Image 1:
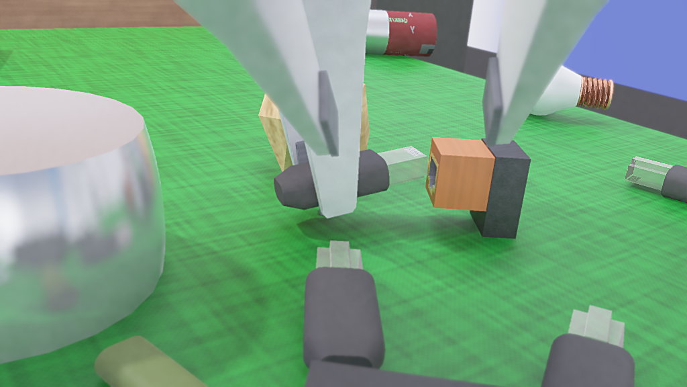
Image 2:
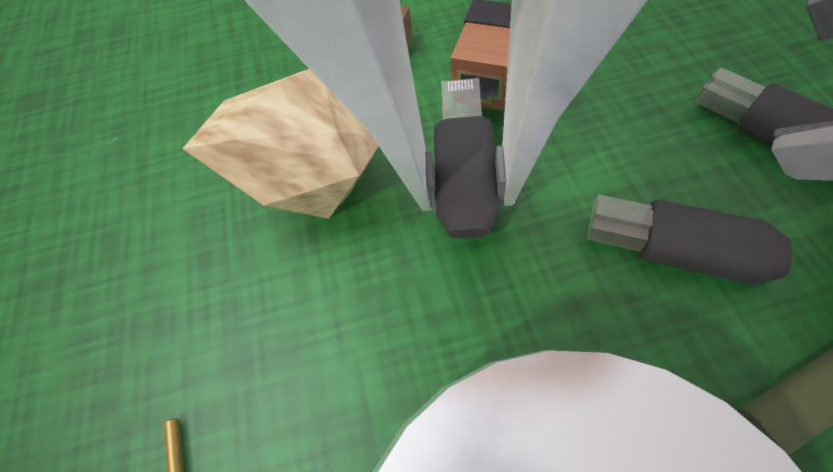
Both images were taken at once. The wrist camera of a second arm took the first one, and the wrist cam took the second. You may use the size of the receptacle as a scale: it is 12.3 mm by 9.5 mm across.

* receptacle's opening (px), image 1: (432, 171)
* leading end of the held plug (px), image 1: (420, 160)
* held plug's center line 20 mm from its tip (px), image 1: (365, 172)
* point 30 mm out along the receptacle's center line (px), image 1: (341, 165)
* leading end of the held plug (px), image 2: (460, 86)
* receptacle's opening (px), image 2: (479, 85)
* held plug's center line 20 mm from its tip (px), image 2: (463, 141)
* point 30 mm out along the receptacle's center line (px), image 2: (452, 157)
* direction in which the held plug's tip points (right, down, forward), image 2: [-0.02, -0.94, 0.34]
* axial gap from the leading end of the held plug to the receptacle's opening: 3.6 mm
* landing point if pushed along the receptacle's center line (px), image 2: (463, 78)
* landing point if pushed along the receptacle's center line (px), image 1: (431, 160)
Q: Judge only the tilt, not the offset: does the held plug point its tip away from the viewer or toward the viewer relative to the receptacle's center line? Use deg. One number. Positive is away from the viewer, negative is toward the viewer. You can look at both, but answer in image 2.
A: -4
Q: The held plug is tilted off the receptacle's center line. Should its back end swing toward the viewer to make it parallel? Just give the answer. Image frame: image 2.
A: yes
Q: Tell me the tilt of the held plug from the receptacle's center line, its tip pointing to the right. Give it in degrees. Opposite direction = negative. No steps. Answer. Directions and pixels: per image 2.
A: -21
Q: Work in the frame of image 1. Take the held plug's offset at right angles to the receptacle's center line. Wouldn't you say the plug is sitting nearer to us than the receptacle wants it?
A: No
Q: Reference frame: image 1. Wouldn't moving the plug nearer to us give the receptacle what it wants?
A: Yes
